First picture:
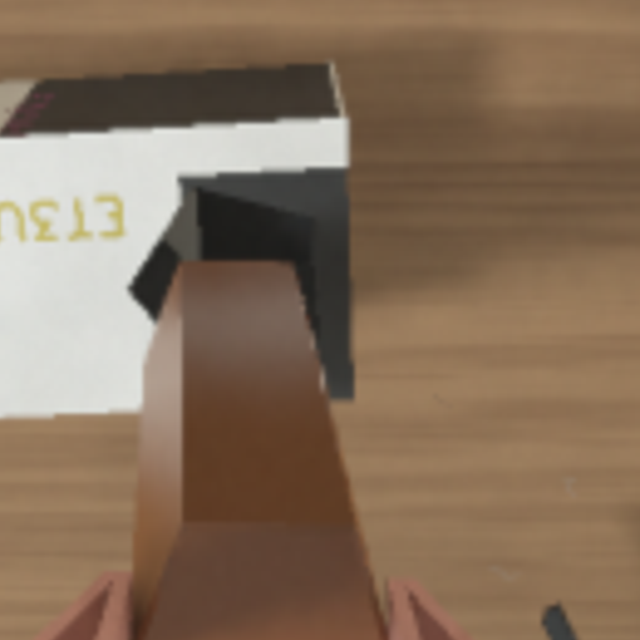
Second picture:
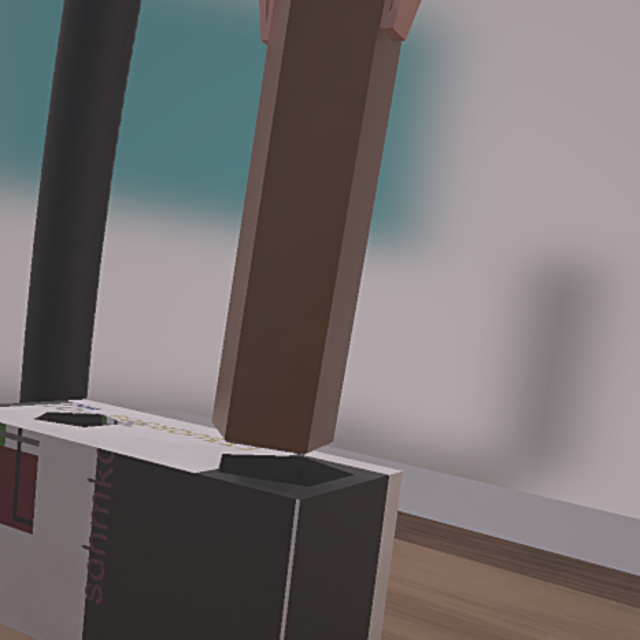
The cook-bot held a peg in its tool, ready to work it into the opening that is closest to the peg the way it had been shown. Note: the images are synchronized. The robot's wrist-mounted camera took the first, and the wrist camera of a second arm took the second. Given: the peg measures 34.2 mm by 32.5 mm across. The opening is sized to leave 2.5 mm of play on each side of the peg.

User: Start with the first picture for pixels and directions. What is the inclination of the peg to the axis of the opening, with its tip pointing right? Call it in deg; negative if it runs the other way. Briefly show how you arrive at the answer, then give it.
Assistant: Tip at (233, 332)
50 mm back along its center line: (243, 431)
If it were straight, that would be at (227, 433)
The difference has a component of 15.9 px right
At about 6.12 px/mm, that's 15.9 / 6.12 = 2.6 mm
Its tail end leans asin(2.6 / 50) = 3° that way, so its tip points left
So: -3
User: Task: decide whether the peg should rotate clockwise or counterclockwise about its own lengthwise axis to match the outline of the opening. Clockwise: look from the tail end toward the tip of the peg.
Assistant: clockwise
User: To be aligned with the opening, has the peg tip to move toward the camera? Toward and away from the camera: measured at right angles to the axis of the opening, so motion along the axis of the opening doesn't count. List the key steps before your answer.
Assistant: The first picture: tip at (233, 332), opening at (232, 284)
The second picture: tip at (270, 438), opening at (281, 468)
Let g be the gap along the axis, d the offset away from the first picture's camera, and s the offset to the right in the first picture
s ≈ 0.8 mm
In the first picture it looks 9.2 mm out along the axis: 0.3 g + 0.95 d = 9.2
In the second picture it looks 7.6 mm out along the axis: 0.98 g - 0.16 d - 0.13 s = 7.6
Solving: g = 9.0 mm, d = 6.8 mm
So: yes
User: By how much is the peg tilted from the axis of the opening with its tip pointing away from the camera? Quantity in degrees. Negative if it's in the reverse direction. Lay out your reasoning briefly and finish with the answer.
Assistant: If it were straight, the peg would be seen about 19° from end-on
It's seen about 19° from end-on
Its tail end leans 19 - 19 = 0°
So: 0
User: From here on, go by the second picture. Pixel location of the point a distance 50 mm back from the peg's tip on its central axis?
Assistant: (299, 254)
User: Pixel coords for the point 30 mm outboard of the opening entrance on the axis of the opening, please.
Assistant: (293, 362)
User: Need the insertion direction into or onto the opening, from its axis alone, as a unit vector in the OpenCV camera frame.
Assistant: [-0.13, 0.98, 0.12]
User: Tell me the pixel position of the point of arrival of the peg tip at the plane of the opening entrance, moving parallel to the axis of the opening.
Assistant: (266, 470)
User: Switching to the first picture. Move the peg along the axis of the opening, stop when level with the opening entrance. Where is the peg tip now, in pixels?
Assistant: (234, 317)
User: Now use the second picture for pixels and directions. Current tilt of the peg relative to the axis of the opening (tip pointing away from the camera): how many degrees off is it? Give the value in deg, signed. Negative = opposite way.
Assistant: 1
